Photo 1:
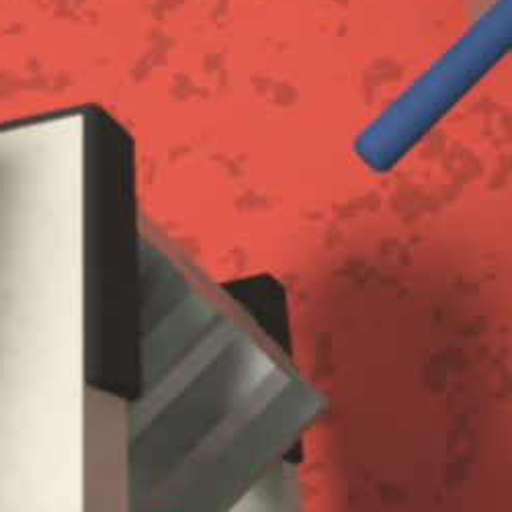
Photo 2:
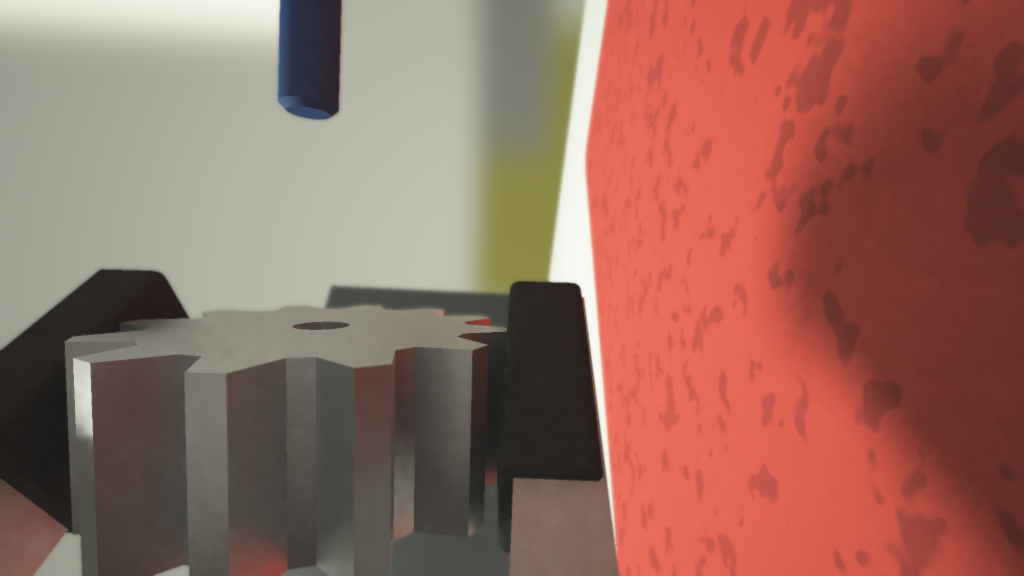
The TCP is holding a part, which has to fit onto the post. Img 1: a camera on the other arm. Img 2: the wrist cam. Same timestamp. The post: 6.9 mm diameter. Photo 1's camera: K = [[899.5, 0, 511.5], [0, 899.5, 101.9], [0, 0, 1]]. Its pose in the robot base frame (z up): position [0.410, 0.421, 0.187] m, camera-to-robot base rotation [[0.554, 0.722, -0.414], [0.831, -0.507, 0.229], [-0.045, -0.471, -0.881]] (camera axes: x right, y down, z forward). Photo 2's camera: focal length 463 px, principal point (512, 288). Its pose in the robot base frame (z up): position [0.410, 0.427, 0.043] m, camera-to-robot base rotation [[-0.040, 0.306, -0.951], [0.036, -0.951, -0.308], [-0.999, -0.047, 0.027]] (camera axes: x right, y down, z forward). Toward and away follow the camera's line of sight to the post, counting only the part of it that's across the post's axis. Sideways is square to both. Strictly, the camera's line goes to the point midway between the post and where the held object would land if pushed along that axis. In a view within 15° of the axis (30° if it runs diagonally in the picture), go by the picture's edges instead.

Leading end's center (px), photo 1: (197, 273)
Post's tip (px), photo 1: (366, 160)
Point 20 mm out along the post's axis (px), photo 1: (261, 263)
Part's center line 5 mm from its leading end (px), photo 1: (168, 301)
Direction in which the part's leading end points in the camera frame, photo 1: [0.67, -0.67, 0.31]
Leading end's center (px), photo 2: (321, 325)
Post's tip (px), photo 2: (309, 113)
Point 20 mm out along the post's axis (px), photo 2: (305, 277)
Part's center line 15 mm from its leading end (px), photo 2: (321, 432)
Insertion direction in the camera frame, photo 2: [0.05, -1.00, -0.05]
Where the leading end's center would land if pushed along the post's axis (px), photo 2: (326, 126)
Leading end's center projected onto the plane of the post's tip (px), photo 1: (340, 137)

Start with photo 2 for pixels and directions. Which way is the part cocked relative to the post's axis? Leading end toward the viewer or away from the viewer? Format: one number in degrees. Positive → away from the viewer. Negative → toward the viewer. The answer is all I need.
-0.6

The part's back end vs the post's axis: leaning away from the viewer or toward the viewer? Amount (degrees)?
0.6° away

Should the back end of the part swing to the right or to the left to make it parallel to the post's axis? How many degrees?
1.4° left

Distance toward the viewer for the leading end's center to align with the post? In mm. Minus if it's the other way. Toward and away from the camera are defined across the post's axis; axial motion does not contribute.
+5

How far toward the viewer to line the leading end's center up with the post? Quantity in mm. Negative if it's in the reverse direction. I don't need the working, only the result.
+5
